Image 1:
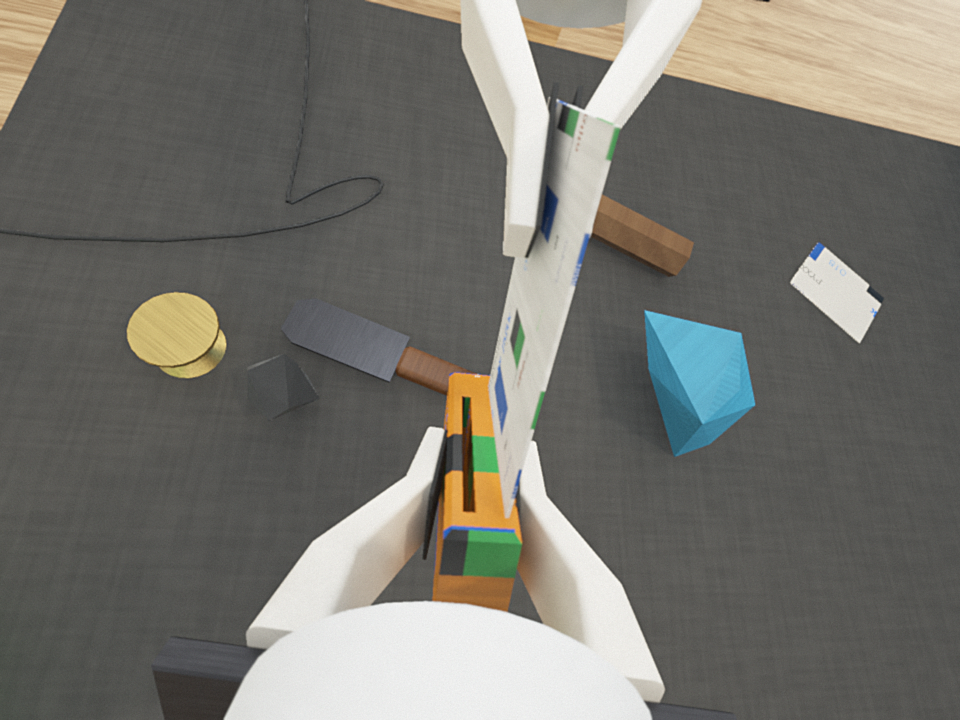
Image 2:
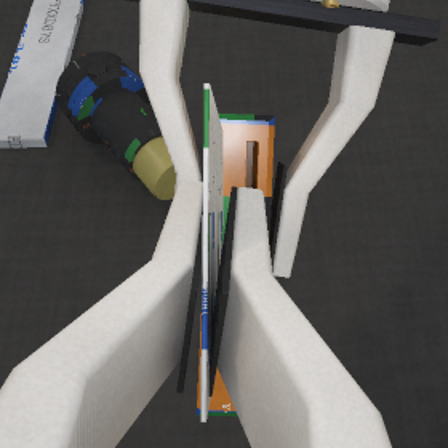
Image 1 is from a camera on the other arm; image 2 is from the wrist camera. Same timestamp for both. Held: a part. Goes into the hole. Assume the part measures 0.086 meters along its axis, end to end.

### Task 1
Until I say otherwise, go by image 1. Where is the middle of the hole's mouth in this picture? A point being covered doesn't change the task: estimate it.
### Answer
(467, 443)
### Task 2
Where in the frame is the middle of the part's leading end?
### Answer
(496, 442)
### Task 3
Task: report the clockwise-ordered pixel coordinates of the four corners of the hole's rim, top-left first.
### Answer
(461, 395), (470, 396), (475, 512), (463, 511)
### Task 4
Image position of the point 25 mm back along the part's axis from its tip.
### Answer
(514, 368)
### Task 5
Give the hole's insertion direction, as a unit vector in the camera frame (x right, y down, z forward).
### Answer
[-0.13, 0.90, 0.42]
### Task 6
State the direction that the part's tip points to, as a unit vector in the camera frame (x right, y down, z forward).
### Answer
[-0.17, 0.84, 0.51]
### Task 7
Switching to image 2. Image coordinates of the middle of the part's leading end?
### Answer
(221, 231)
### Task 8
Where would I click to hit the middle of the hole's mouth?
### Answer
(248, 243)
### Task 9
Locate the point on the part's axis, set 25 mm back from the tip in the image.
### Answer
(217, 234)
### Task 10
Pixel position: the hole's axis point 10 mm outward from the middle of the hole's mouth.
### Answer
(250, 249)
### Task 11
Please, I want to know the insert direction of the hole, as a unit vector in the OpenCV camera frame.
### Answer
[-0.04, 0.07, 1.00]
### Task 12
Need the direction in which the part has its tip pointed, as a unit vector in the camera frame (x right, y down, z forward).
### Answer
[-0.01, 0.19, 0.98]
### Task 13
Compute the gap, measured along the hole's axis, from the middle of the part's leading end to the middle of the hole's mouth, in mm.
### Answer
4
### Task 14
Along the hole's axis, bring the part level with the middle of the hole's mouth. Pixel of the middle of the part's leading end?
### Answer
(221, 229)
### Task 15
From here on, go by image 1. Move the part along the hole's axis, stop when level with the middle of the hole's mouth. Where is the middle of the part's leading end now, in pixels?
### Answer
(494, 453)
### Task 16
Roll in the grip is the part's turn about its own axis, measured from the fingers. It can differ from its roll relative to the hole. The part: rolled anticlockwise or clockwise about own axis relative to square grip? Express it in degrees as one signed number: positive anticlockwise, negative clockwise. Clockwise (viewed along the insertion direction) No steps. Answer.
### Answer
7
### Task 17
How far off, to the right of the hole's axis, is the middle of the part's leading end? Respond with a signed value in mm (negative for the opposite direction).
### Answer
8
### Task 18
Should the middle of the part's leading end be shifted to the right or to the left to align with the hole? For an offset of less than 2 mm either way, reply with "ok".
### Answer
Left
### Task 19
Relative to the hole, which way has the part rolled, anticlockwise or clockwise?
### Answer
Anticlockwise
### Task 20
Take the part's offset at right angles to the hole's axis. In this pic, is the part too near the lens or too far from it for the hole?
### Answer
Too near
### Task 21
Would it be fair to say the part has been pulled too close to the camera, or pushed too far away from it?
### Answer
pulled
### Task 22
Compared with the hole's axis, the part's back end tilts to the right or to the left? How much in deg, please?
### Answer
3° right
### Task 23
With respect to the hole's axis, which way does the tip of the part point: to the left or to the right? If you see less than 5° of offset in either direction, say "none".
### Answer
none
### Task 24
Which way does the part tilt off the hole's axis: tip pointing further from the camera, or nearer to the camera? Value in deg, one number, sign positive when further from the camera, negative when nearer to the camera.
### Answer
6
